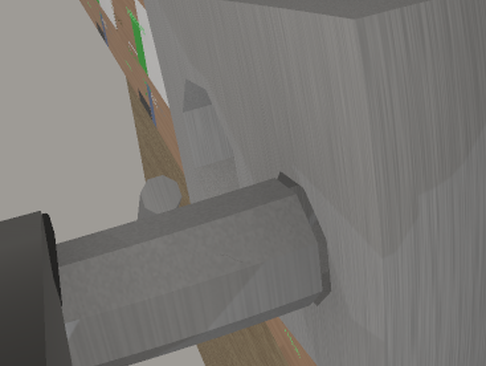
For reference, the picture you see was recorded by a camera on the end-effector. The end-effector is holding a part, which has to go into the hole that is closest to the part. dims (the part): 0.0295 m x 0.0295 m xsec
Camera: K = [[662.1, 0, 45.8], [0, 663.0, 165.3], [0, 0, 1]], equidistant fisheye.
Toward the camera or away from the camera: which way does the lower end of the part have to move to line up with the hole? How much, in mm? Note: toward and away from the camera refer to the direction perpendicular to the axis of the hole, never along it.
away, 0.5 mm

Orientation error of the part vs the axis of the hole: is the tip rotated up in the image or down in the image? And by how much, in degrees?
0.0 degrees

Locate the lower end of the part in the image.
[293, 242]

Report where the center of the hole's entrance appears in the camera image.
[299, 239]

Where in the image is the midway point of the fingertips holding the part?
[35, 300]

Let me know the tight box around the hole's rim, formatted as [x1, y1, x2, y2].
[272, 173, 330, 303]

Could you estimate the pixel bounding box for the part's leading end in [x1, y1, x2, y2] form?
[267, 180, 321, 303]

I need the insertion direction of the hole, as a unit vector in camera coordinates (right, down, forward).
[0.96, -0.28, 0.00]

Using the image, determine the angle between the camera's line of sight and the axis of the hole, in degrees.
70.9 degrees

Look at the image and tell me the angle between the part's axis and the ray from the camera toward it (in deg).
71.5 degrees

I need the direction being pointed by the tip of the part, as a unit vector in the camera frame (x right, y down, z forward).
[0.96, -0.28, 0.00]

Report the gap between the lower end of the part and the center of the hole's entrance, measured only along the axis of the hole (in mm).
2.0 mm

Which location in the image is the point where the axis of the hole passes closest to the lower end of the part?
[292, 241]

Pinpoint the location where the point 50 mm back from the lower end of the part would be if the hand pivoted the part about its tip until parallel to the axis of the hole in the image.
[92, 305]

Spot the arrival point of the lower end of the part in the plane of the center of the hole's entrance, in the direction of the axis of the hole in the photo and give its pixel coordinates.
[300, 239]
